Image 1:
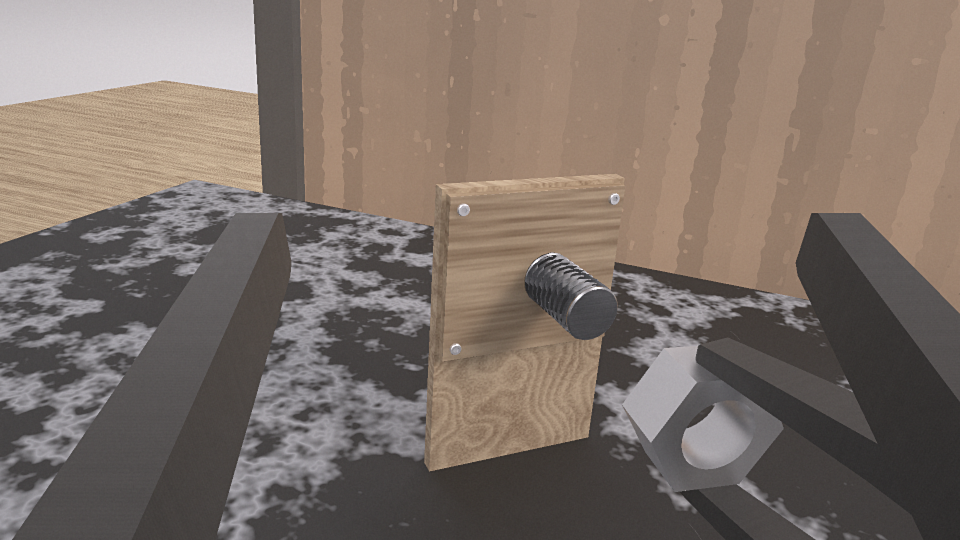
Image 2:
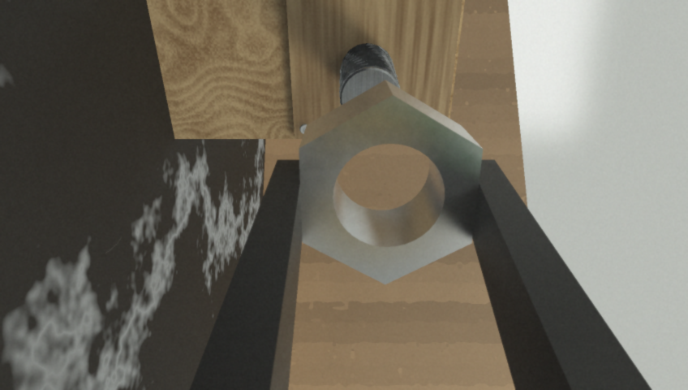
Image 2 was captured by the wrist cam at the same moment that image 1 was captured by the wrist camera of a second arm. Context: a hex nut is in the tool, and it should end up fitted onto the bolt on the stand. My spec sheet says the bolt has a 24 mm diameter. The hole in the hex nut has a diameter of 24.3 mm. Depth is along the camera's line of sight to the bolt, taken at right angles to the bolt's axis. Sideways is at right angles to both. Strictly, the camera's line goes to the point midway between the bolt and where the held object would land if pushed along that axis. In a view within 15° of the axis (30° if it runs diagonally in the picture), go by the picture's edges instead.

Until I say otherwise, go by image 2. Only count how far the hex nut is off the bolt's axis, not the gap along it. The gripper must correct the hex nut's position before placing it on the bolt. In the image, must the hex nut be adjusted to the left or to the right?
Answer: To the left
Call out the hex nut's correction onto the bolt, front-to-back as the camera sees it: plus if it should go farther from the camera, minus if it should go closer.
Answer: +3.6 mm
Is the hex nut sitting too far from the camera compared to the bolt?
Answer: No
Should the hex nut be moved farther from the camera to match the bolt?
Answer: Yes
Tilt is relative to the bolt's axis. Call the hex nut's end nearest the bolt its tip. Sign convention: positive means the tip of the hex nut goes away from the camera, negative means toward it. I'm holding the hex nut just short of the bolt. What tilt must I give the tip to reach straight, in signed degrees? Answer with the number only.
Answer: -9
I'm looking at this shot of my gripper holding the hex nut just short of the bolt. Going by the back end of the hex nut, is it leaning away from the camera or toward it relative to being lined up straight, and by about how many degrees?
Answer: Toward the camera, 9°
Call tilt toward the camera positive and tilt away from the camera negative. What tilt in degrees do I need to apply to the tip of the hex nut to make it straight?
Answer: +9°
